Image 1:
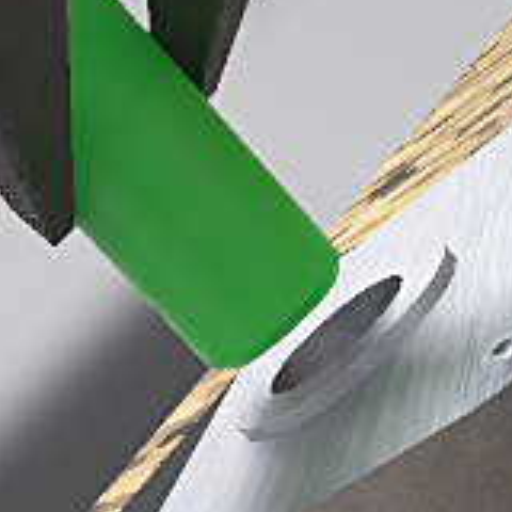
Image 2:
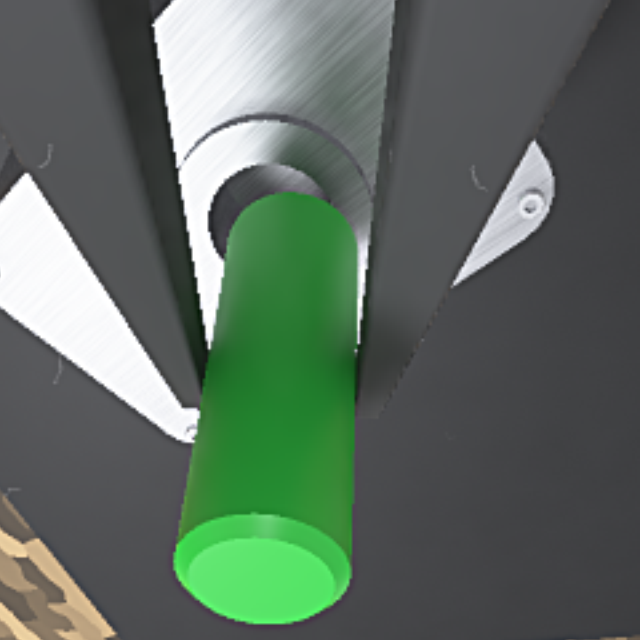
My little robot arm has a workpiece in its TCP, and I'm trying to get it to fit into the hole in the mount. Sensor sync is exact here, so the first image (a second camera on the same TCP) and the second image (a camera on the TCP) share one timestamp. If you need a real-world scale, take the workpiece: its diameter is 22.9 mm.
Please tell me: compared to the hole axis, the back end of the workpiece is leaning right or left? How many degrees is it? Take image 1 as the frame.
right, 0.2 degrees

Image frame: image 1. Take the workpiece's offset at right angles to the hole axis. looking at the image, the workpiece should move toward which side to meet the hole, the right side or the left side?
the right side

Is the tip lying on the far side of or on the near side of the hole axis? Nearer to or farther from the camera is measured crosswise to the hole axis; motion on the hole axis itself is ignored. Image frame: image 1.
near side

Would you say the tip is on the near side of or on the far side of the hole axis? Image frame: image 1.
near side

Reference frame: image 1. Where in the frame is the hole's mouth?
(334, 334)

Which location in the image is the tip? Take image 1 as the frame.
(283, 321)

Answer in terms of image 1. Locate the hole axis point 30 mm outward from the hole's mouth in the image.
(183, 168)

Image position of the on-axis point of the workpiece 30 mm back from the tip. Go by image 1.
(129, 151)

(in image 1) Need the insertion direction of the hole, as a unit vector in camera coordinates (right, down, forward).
[0.69, 0.70, 0.18]

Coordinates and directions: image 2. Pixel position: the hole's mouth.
(272, 229)

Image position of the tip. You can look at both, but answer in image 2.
(293, 250)

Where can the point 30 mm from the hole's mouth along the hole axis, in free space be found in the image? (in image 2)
(259, 338)

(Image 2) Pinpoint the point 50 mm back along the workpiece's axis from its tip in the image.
(273, 459)

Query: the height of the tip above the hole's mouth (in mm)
6.4 mm

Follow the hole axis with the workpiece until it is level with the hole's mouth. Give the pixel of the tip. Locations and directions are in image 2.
(295, 229)

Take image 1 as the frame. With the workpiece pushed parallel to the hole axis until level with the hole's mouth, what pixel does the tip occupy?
(314, 355)

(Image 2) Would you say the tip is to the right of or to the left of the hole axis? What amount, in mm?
right, 4.1 mm

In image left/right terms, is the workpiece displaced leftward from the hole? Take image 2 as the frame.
No

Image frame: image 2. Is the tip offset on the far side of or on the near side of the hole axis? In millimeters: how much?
near side, 0.7 mm
